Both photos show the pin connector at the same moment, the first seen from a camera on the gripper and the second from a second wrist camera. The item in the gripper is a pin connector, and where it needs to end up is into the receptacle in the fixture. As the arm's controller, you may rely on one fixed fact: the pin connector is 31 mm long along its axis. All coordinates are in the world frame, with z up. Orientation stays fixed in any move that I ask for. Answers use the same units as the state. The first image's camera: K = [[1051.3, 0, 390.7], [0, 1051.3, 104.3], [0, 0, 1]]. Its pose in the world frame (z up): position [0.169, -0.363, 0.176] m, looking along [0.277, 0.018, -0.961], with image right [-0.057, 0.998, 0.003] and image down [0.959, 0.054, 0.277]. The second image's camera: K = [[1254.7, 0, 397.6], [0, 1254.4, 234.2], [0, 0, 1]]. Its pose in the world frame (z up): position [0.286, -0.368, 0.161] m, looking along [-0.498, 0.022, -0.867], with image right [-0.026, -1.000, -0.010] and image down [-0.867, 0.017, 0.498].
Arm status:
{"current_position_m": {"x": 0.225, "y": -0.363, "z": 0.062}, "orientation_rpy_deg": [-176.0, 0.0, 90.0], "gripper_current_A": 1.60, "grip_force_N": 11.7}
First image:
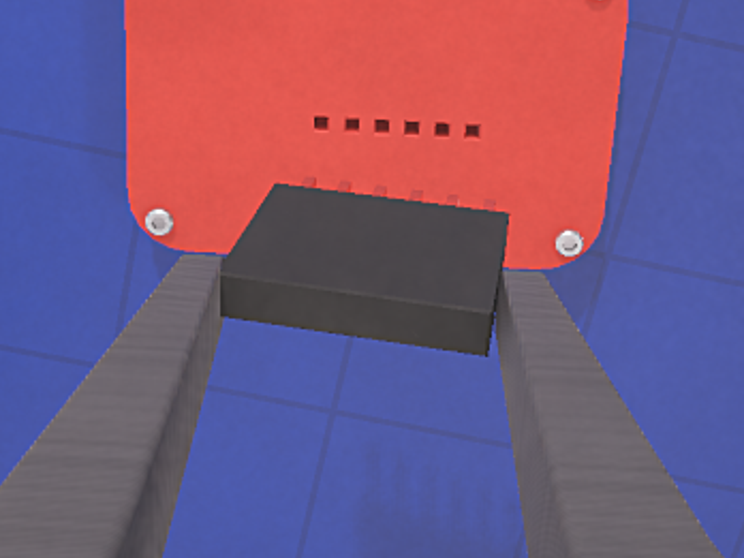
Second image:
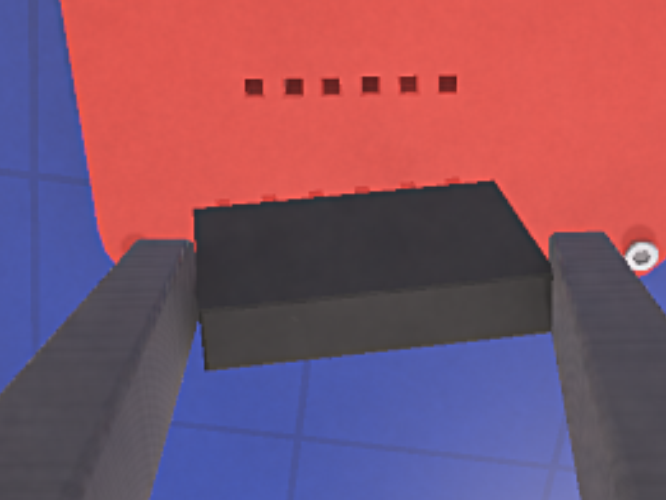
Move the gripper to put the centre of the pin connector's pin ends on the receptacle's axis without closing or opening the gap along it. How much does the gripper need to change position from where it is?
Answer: {"x": 0.000, "y": 0.000, "z": 0.000}

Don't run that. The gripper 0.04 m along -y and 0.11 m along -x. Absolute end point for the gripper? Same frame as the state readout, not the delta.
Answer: {"x": 0.115, "y": -0.403, "z": 0.062}
